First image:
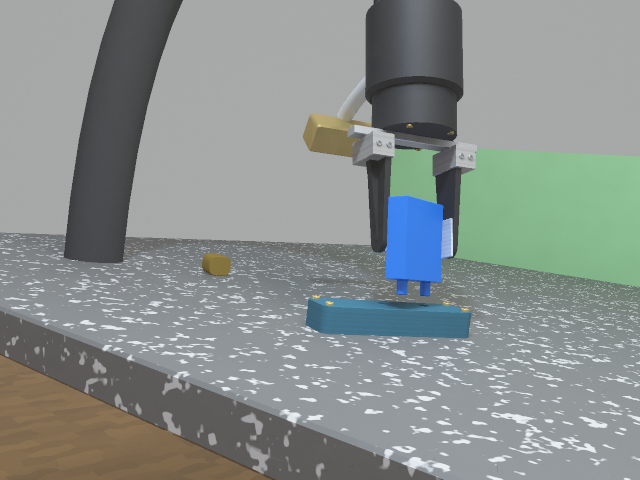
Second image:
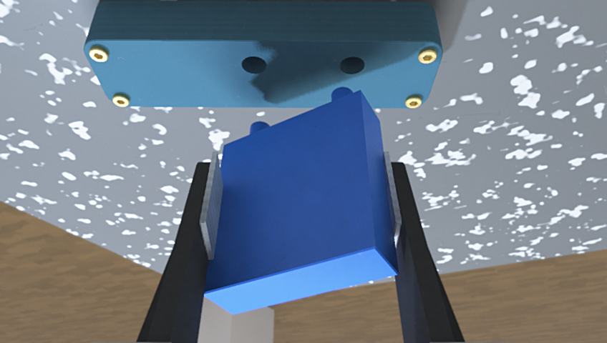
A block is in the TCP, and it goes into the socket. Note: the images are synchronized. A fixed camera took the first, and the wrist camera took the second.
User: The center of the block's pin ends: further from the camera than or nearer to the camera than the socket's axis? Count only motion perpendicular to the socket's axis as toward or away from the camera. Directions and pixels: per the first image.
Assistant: Nearer
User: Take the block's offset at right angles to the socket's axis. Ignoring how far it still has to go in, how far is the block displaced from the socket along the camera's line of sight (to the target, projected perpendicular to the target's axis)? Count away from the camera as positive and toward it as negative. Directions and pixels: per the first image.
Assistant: -12.6 mm
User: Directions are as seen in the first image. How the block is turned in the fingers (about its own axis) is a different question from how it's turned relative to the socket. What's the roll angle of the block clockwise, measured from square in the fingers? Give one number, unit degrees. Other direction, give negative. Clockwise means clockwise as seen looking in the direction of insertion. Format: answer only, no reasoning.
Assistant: -30
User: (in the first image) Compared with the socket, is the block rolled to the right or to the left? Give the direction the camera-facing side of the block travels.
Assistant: Right
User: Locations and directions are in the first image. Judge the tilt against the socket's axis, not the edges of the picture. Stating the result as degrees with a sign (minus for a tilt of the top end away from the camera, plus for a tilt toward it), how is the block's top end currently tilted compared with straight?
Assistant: -7°
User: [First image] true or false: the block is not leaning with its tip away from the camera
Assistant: true
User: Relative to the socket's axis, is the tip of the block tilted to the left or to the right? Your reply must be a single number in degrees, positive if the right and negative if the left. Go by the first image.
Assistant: 5
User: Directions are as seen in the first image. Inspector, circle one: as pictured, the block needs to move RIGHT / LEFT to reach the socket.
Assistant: Left
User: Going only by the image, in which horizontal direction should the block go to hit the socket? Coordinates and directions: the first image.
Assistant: Leftward
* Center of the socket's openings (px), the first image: (403, 304)
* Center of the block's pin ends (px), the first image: (413, 295)
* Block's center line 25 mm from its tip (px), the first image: (414, 260)
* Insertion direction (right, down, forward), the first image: [-0.11, 0.99, 0.07]
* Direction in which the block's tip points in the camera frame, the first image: [-0.04, 1.00, -0.07]
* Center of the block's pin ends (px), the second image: (299, 111)
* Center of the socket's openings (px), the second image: (303, 65)
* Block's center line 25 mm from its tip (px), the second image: (298, 164)
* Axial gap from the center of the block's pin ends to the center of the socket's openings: 9.0 mm
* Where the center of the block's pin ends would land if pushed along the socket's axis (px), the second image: (300, 92)
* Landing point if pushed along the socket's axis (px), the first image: (412, 307)
